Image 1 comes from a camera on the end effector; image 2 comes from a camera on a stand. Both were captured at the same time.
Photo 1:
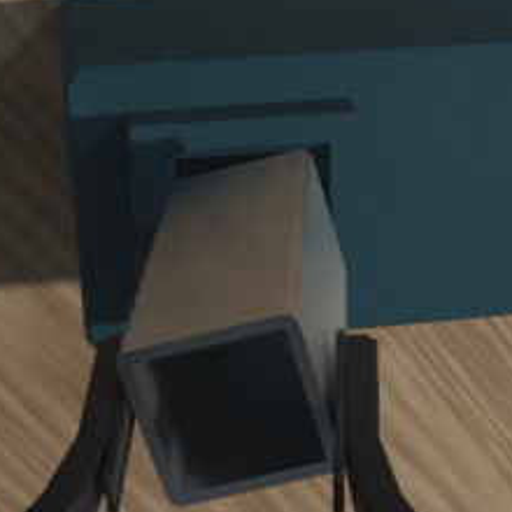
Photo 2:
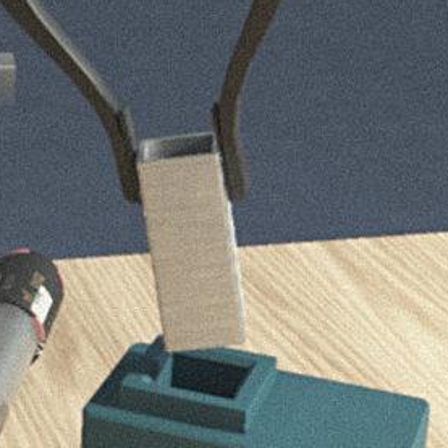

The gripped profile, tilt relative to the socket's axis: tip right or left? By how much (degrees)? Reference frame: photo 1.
Right, 11 degrees
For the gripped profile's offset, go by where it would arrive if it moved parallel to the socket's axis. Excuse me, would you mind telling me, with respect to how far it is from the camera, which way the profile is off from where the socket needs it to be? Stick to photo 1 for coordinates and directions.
Too near the camera
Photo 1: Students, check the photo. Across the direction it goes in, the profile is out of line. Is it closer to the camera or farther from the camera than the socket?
Closer
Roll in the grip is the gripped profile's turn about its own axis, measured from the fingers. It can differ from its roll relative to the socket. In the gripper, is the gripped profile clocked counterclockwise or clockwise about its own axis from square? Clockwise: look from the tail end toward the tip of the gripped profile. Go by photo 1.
Counterclockwise
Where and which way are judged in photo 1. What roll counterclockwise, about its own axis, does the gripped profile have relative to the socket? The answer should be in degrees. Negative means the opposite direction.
15
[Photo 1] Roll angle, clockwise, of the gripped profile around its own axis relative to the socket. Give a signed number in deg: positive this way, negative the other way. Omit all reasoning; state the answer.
-15
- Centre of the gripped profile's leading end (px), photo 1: (258, 232)
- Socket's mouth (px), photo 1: (249, 225)
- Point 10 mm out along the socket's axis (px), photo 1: (259, 253)
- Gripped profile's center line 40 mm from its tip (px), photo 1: (237, 374)
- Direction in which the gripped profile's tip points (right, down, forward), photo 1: [0.00, -0.45, 0.89]
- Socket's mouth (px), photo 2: (200, 370)
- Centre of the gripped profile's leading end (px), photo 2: (205, 332)
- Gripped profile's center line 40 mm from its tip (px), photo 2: (183, 180)
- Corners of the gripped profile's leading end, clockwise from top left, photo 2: (167, 320), (245, 313), (246, 344), (164, 352)
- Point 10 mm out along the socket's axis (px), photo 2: (202, 334)
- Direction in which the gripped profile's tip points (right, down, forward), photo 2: [0.17, 0.96, 0.21]
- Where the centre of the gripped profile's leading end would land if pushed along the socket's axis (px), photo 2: (203, 365)
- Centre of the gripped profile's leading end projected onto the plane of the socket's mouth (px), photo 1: (249, 206)
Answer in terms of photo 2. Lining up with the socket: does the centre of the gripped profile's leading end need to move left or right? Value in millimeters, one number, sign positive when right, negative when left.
-0.8
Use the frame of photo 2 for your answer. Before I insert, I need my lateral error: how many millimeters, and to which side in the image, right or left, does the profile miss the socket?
0.8 mm, right
